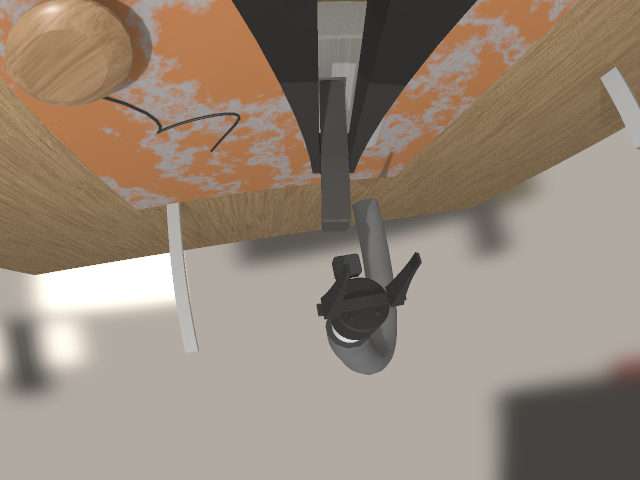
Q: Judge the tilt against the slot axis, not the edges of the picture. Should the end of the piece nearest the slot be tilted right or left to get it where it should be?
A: left
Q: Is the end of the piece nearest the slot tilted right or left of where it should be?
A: right
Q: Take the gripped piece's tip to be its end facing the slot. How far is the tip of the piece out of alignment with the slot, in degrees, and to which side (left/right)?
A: 3 degrees, right
